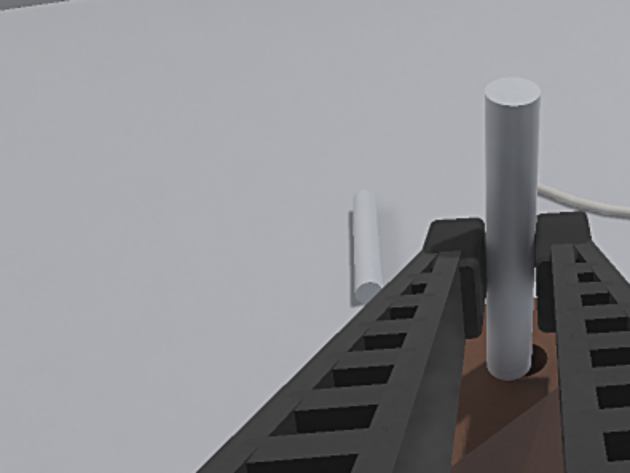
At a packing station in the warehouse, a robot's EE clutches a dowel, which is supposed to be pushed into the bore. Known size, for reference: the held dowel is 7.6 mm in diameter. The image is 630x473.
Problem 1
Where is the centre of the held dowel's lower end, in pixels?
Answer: [509, 362]
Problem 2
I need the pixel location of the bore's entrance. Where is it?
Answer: [523, 359]
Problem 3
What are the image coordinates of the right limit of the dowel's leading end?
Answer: [531, 360]
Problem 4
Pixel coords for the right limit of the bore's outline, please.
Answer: [547, 356]
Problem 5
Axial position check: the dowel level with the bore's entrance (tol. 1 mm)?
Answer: yes
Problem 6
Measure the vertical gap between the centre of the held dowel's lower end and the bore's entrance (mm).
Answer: 0.7 mm
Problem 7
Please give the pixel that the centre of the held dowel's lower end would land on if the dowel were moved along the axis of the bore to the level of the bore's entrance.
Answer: [509, 365]
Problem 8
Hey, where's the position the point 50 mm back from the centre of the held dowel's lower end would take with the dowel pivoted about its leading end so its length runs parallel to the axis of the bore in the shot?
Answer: [487, 98]
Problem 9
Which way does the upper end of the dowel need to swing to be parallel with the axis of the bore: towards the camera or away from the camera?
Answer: away
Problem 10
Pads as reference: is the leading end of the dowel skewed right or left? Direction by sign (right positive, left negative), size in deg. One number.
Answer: -4
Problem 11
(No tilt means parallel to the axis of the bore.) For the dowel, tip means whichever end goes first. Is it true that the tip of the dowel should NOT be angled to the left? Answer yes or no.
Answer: yes
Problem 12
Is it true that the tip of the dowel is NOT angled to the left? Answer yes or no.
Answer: no
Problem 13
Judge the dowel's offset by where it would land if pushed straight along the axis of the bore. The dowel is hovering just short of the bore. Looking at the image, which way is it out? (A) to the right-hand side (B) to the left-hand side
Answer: B
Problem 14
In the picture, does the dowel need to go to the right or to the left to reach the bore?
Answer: It needs to go to the right.
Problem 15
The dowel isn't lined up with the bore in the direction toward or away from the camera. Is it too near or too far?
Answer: Too near
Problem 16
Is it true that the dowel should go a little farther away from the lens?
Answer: Yes
